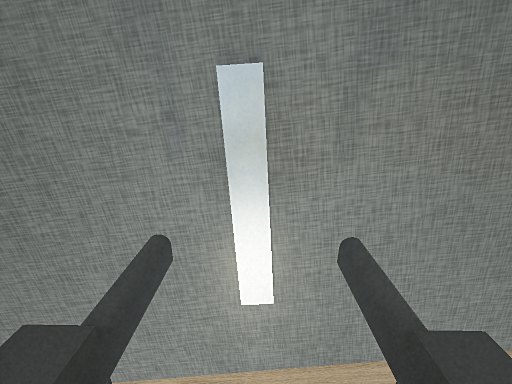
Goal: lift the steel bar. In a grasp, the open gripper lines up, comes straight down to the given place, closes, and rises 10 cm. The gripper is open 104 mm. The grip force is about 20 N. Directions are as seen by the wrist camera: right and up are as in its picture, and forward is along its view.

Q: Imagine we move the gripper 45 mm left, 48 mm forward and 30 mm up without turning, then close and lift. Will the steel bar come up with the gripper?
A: No.
